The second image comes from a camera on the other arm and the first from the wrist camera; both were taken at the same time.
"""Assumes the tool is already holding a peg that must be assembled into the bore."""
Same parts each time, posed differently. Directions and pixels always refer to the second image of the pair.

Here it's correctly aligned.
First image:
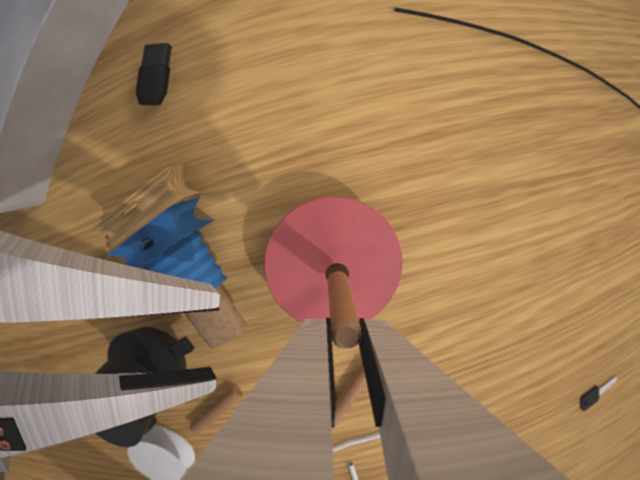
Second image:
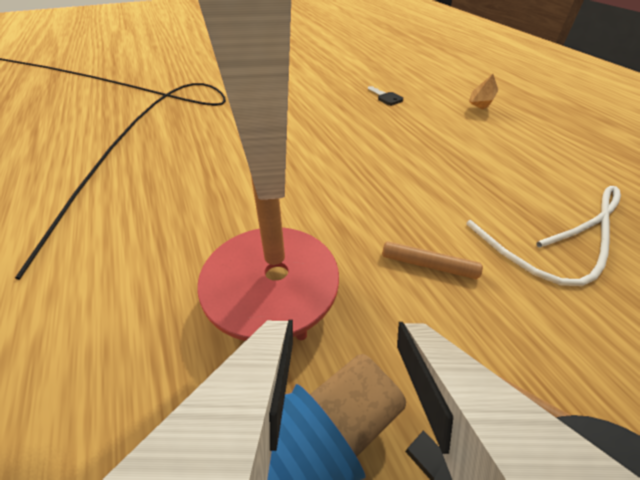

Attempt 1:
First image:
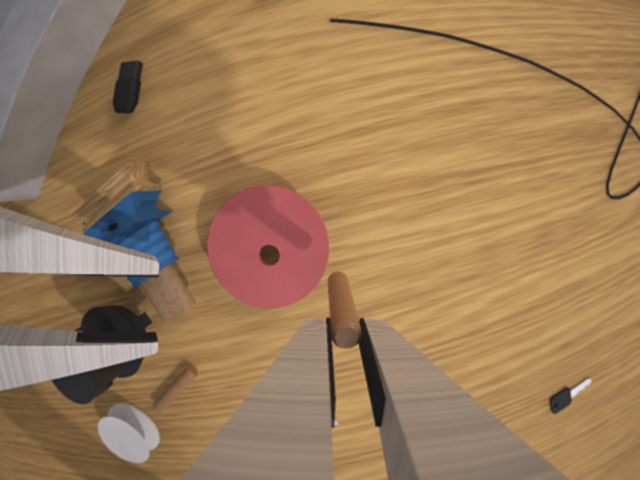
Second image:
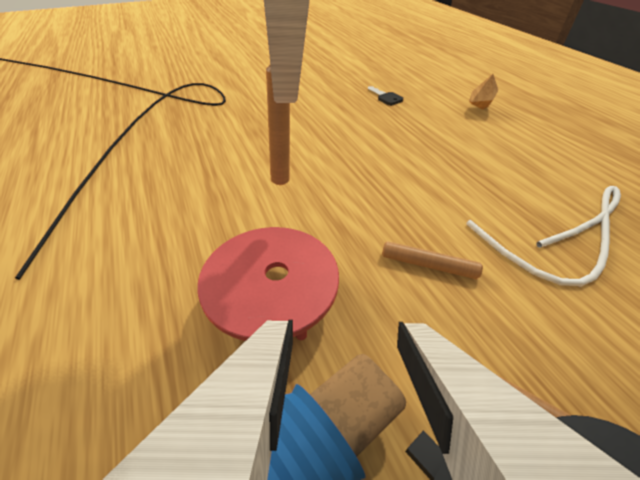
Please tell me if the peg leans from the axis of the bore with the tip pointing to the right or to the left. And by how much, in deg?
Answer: 3.5° left

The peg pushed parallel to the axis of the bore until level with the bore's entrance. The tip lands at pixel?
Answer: (283, 220)
